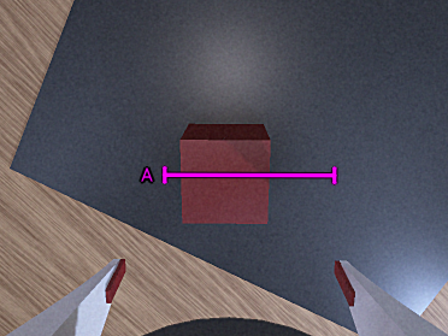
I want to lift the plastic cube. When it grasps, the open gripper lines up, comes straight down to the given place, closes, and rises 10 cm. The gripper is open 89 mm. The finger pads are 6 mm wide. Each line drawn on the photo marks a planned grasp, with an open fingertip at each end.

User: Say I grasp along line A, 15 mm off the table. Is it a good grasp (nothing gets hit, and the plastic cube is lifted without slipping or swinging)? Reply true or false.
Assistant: true
